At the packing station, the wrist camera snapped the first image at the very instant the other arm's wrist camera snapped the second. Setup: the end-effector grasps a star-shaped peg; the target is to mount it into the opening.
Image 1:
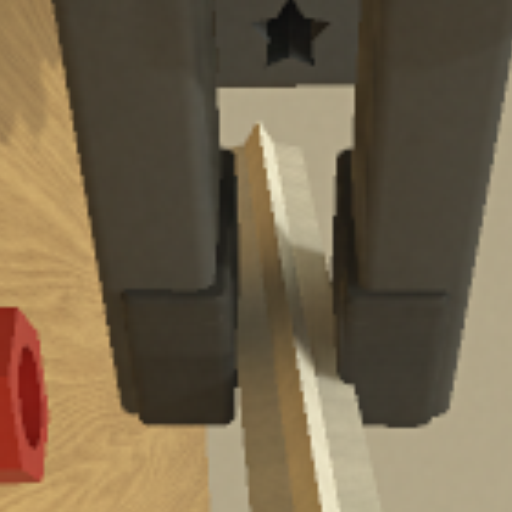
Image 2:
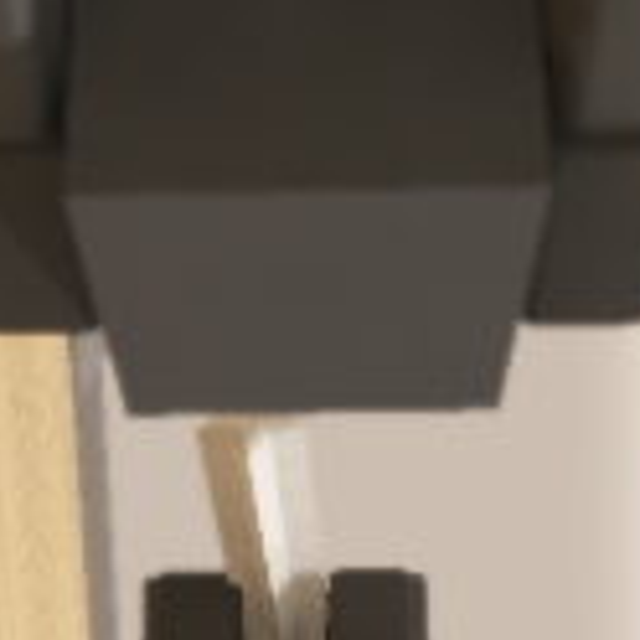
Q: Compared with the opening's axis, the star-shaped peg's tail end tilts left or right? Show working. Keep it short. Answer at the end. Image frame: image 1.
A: Tip at [258, 160]
50 mm back along its center line: [292, 376]
If it were straight, that would be at [264, 454]
The difference has a component of 30.8 px right
At about 9.64 px/mm, that's 30.8 / 9.64 = 3.2 mm
Its tail end leans asin(3.2 / 50) = 4° that way, so its tip points left
Answer: Right
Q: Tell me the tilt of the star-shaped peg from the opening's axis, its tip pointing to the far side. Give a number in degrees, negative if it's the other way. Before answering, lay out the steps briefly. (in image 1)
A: If it were straight, the star-shaped peg would be seen about 37° from end-on
It's seen about 24° from end-on
Its tail end leans 37 - 24 = 13° to the near side, so its tip points to the far side
Answer: 13
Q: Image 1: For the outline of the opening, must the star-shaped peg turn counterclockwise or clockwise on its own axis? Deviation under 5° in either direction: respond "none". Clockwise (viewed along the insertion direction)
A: none
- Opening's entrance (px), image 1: [290, 35]
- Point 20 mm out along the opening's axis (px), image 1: [294, 118]
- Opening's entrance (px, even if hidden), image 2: [292, 260]
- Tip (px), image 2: [249, 408]
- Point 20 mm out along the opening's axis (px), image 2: [296, 368]
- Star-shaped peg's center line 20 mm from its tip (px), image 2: [267, 518]
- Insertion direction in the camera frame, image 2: [-0.01, -0.35, -0.94]
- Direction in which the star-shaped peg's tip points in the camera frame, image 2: [-0.08, -0.54, -0.84]
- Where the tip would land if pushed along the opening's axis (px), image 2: [232, 261]
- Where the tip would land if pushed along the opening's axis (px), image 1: [256, 36]
